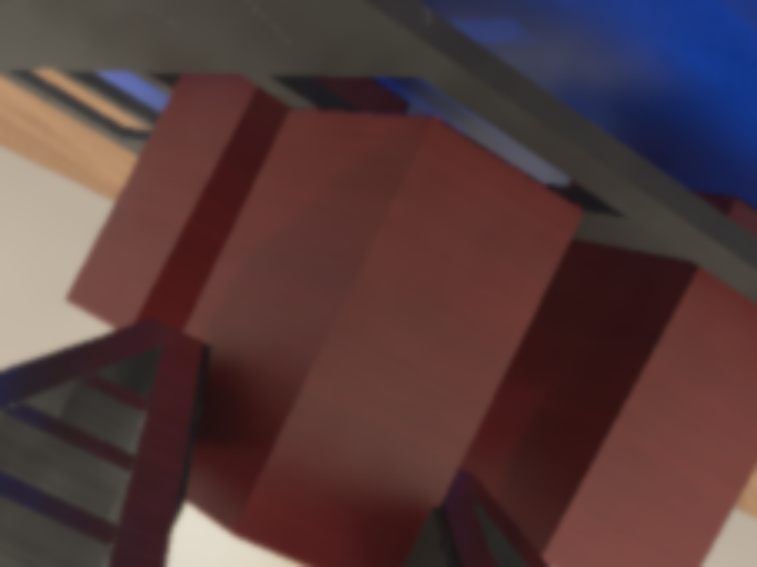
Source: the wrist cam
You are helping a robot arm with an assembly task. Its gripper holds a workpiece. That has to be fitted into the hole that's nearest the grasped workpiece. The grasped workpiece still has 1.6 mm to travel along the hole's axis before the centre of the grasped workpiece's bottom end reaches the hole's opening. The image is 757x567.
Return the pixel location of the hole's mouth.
[434, 141]
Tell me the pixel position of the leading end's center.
[429, 154]
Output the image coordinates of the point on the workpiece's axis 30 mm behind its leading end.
[261, 500]
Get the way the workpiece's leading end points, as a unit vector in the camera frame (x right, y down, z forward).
[0.44, -0.90, -0.05]
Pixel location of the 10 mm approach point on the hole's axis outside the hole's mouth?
[374, 252]
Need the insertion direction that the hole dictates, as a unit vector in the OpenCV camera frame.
[0.47, -0.88, -0.05]
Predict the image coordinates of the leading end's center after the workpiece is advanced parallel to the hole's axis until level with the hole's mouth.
[439, 135]
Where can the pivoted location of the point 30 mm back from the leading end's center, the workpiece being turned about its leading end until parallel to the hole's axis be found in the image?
[249, 493]
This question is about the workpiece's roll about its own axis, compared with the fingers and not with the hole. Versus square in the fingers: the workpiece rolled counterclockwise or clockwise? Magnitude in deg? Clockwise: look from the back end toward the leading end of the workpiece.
Clockwise, 18°
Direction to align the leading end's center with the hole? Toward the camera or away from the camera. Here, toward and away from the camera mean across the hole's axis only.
Away
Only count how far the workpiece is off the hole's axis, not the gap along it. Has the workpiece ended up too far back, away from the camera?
No
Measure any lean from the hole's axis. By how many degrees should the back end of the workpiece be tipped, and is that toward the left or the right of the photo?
2°, toward the left.
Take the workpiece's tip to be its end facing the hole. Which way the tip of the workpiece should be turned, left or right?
It should be turned to the right.
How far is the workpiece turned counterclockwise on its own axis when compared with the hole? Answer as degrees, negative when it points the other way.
-2
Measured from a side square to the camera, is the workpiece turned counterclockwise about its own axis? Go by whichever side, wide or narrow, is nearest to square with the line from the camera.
No
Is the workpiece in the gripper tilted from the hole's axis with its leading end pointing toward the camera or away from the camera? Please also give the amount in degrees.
0°
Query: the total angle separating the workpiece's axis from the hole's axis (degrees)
2°
